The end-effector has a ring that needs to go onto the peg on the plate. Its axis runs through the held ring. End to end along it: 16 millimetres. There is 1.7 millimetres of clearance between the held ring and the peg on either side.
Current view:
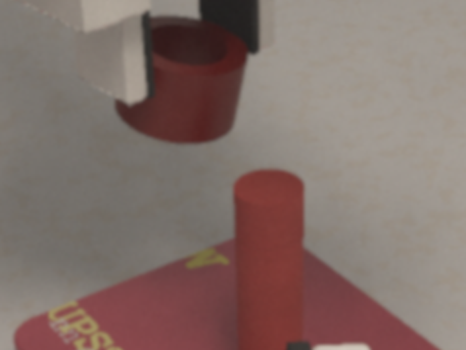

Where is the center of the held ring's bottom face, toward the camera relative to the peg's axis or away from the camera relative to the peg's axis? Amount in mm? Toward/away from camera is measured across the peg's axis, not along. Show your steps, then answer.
Leading end at (174, 112), peg at (268, 186)
Gap along the axis ≈ 4.4 mm
Pushed straight on, it lands at (175, 131)
Its miss has a component of 59.2 px away from the camera
Scale that way ≈ 2.45 px/mm
Offset = 59.2 / 2.45 = 24.2 mm
Answer: 24.2 mm away
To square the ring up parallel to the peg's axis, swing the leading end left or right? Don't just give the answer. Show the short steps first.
Leading end at (174, 112)
10 mm back along its center line: (181, 69)
If it were straight, that would be at (172, 68)
The difference has a component of 9.9 px right
At about 4.9 px/mm, that's 9.9 / 4.9 = 2.0 mm
Its tail end leans asin(2.0 / 10) = 12° that way, so its leading end points left
Answer: Right
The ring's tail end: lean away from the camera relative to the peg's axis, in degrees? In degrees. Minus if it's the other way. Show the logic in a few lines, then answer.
Leading end at (174, 112)
10 mm back along its center line: (181, 69)
If it were straight, that would be at (172, 68)
The difference has a component of 0.8 px toward the camera
At about 2.15 px/mm, that's 0.8 / 2.15 = 0.4 mm
Its tail end leans asin(0.4 / 10) = 2° that way, so its leading end points away from the camera
Answer: -2
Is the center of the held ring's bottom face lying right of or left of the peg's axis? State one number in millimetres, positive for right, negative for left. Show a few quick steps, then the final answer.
Leading end at (174, 112), peg at (268, 186)
Gap along the axis ≈ 4.4 mm
Pushed straight on, it lands at (175, 131)
Its miss has a component of 90.5 px left
Scale that way ≈ 4.93 px/mm
Offset = 90.5 / 4.93 = 18.4 mm
Answer: -18.4
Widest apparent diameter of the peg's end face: 71 px
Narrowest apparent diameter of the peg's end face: 37 px
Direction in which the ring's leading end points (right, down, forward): [-0.16, 0.77, 0.62]
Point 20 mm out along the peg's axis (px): (267, 93)
